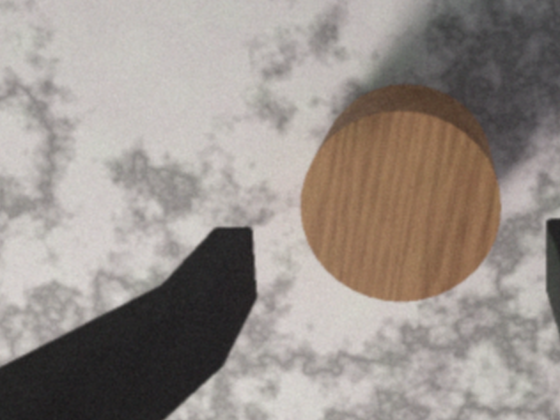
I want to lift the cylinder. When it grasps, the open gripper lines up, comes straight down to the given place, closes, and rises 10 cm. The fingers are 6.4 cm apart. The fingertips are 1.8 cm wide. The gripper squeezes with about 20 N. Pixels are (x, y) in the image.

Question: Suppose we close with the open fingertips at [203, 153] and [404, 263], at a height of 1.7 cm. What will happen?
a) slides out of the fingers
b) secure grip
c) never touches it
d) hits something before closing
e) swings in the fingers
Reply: d
